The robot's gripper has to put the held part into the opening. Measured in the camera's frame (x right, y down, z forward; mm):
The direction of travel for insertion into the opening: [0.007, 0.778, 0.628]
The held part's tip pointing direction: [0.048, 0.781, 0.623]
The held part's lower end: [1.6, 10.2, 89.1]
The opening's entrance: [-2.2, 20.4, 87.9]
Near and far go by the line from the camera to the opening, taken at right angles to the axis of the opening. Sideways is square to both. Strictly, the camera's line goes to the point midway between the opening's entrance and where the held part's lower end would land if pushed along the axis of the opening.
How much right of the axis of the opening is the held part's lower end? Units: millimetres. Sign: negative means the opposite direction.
+4
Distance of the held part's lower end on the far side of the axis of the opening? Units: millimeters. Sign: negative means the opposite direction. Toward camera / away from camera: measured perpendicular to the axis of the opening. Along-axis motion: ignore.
+7
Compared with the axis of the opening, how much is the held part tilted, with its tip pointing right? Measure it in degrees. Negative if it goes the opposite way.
+2
